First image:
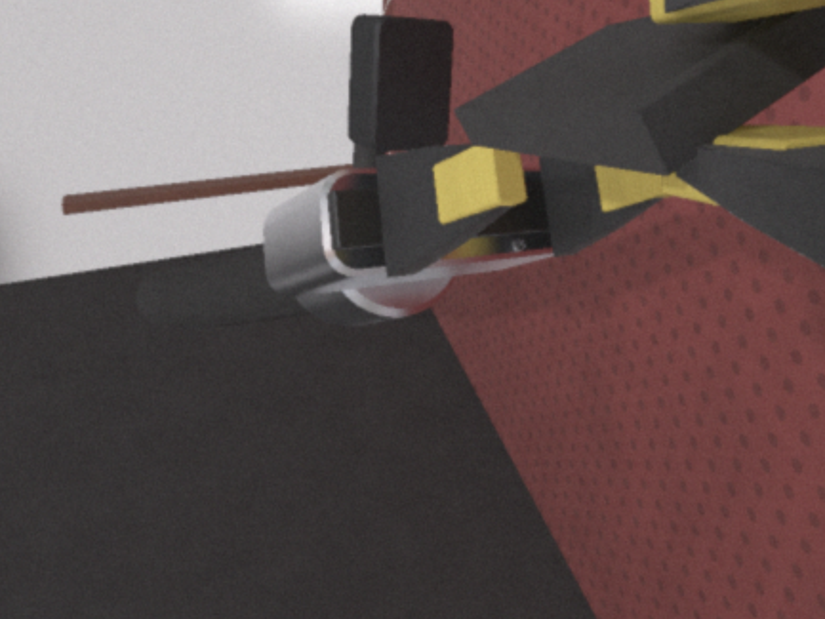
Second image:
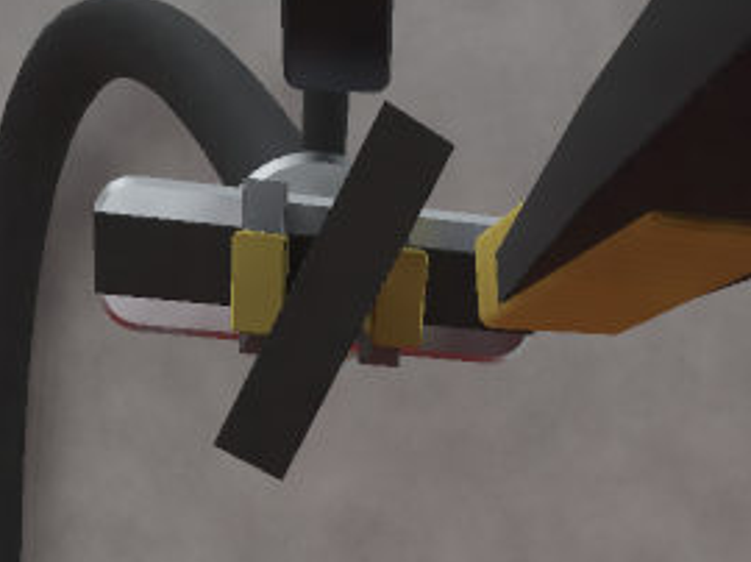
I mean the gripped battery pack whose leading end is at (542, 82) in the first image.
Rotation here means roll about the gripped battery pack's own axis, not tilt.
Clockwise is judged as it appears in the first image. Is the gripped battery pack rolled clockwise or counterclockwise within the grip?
Counterclockwise

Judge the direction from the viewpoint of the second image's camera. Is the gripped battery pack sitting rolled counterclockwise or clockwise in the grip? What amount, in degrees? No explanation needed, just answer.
Clockwise, 24 degrees

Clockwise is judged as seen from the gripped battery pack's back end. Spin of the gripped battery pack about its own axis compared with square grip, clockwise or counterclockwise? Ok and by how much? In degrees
Counterclockwise, 24 degrees

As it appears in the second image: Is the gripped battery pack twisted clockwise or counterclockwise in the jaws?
Clockwise

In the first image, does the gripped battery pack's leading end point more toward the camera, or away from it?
Away
